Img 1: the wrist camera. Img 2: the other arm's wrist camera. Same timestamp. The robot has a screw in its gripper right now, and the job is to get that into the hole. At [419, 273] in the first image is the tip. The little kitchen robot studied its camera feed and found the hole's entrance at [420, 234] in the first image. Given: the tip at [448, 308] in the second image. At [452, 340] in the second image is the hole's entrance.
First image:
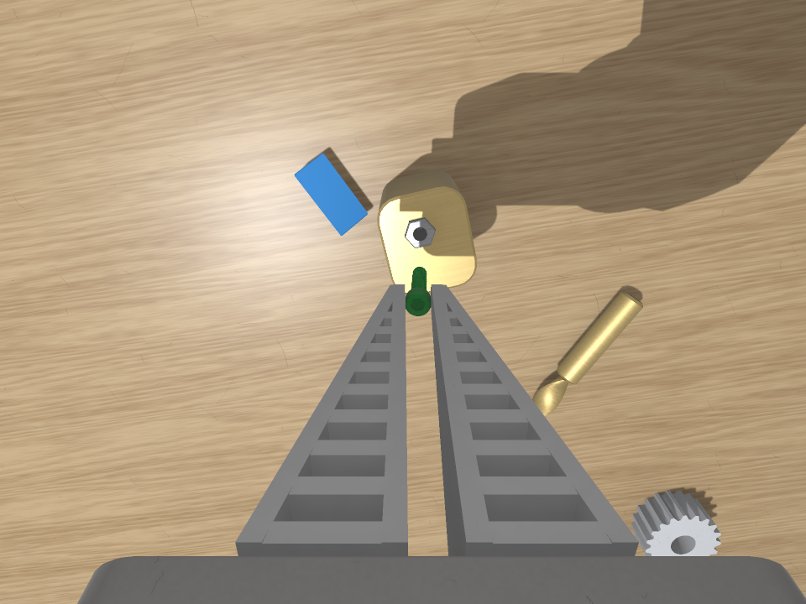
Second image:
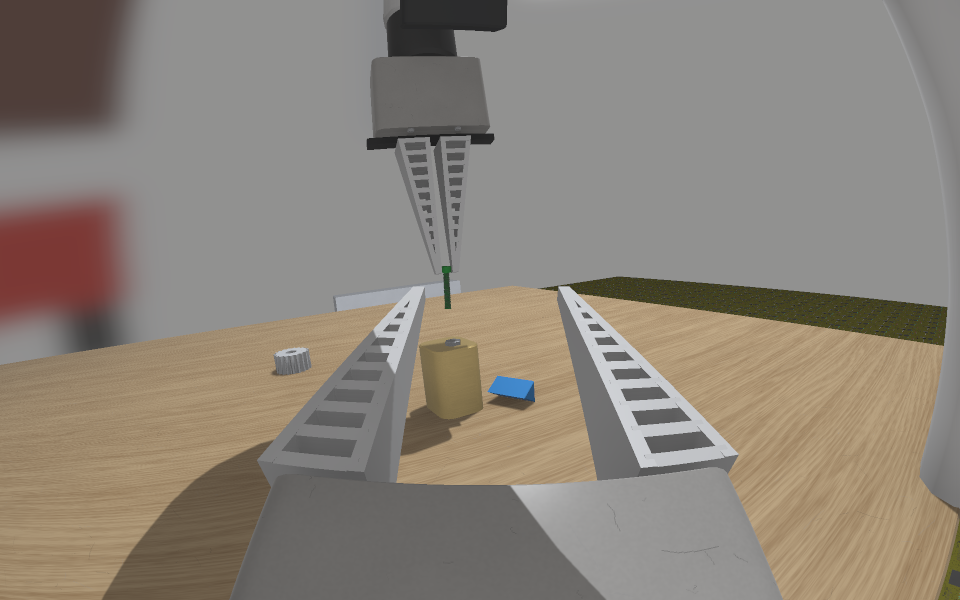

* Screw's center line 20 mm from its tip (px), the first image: [418, 292]
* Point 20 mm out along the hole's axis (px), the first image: [421, 248]
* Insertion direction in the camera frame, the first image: [0.00, -0.36, 0.93]
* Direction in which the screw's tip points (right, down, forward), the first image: [0.05, -0.35, 0.93]
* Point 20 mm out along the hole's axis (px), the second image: [449, 312]
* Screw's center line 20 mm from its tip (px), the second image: [446, 281]
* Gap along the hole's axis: 22 mm
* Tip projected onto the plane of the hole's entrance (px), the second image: [451, 337]
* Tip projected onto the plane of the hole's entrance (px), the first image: [418, 255]

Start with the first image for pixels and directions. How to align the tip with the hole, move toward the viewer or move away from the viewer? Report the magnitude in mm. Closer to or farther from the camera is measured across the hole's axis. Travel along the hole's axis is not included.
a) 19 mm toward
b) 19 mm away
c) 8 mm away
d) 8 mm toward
d

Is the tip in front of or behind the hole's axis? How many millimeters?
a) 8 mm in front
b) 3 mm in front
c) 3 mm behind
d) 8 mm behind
d

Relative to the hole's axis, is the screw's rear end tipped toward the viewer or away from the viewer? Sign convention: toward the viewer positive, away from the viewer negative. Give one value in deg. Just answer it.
1
